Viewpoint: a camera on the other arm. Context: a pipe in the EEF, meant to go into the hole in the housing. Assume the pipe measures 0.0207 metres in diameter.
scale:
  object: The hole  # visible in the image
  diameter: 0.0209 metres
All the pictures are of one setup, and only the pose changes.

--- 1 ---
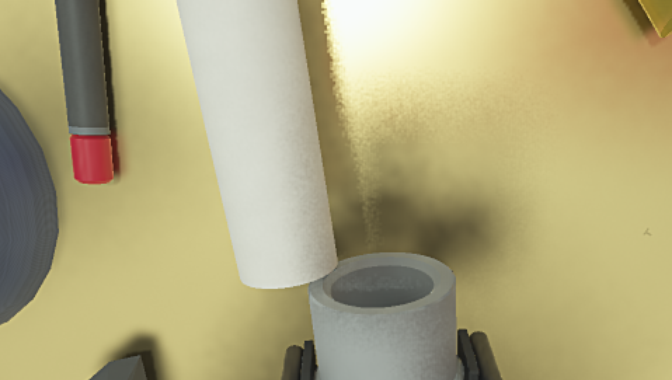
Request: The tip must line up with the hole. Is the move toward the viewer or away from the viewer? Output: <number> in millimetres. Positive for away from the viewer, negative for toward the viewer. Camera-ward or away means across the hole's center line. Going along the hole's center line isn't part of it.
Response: -9.0
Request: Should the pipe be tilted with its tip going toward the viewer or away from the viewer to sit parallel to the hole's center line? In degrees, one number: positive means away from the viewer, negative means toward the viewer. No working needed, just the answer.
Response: +3
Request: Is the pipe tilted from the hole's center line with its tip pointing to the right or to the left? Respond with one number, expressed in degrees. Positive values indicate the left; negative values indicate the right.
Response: -2

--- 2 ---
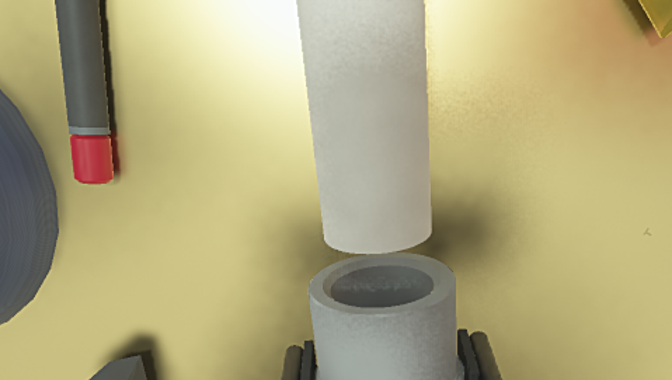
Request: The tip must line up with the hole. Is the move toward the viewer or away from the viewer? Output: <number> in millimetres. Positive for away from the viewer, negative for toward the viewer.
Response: 0.0
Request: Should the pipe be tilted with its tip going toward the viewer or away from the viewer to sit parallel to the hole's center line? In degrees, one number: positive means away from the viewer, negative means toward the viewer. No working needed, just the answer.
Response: 0
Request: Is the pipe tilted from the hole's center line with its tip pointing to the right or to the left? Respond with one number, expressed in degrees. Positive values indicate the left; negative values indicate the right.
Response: 0

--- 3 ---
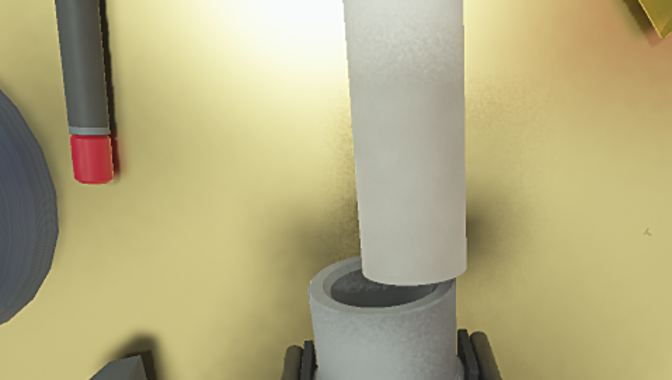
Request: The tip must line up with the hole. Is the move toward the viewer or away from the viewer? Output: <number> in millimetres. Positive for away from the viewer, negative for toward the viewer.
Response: -1.4
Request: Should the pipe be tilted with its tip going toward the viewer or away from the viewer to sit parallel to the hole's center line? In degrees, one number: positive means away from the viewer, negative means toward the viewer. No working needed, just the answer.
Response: +7
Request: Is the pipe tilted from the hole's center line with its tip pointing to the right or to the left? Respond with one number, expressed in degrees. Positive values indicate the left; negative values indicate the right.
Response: 0

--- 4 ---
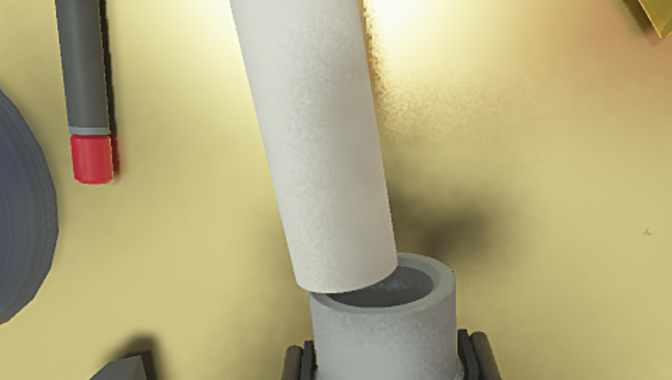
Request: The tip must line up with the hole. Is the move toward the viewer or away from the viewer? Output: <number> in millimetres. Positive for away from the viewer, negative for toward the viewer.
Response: -2.0
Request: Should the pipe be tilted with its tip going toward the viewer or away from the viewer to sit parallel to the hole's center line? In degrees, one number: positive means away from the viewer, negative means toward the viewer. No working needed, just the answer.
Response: 0
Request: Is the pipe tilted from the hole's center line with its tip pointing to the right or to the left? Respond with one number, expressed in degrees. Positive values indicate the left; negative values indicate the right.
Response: -5

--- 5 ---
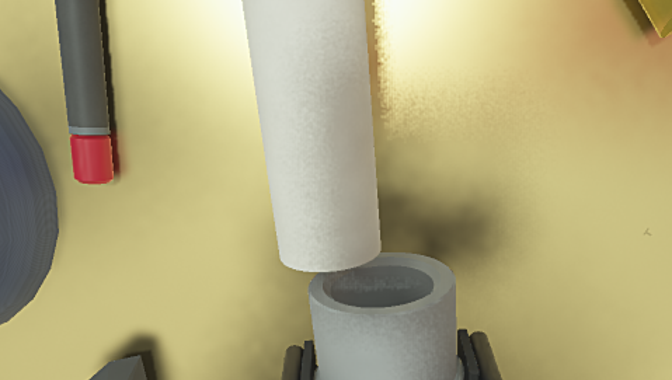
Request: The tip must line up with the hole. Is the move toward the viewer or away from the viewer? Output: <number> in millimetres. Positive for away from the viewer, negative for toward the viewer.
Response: -6.2
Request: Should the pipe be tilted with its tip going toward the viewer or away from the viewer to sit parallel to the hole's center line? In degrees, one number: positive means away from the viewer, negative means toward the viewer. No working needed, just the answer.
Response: +1
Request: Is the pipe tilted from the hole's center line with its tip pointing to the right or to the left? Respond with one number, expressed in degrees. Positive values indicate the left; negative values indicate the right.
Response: 0
